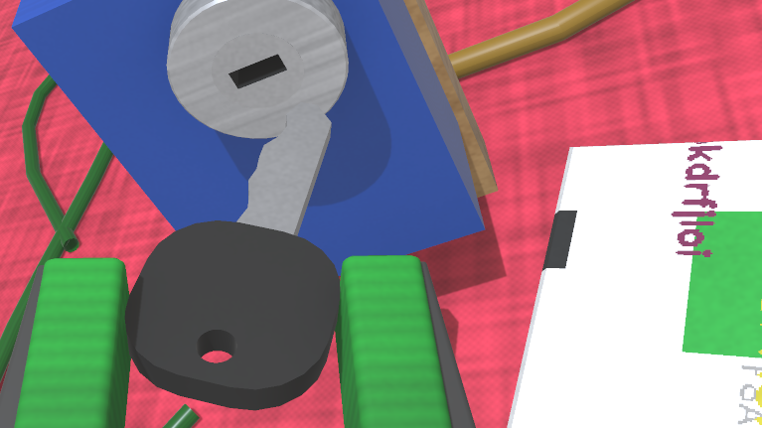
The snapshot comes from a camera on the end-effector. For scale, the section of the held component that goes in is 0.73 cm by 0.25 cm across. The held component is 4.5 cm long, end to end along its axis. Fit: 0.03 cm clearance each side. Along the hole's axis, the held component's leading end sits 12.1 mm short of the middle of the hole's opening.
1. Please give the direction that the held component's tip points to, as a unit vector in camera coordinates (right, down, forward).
[0.25, -0.64, 0.72]
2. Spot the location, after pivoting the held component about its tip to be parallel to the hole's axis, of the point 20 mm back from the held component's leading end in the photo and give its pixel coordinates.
[316, 220]
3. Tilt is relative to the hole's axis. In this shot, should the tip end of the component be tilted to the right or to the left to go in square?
It should be tilted to the left.
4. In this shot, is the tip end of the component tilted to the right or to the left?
It's tilted to the right.
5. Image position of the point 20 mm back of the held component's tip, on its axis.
[269, 215]
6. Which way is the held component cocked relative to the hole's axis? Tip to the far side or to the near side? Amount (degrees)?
1.3 degrees to the far side
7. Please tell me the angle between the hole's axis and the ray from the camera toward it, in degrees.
36.7
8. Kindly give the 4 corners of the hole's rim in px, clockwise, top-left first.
[228, 73], [278, 53], [287, 69], [238, 89]
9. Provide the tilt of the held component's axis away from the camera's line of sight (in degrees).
39.9
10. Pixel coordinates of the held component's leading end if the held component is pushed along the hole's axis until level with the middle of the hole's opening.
[305, 57]
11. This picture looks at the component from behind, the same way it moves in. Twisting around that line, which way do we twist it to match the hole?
Counterclockwise.
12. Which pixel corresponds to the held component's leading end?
[308, 111]
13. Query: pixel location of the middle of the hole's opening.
[257, 71]
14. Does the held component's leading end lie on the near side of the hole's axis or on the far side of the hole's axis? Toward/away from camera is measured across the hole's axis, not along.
Near side
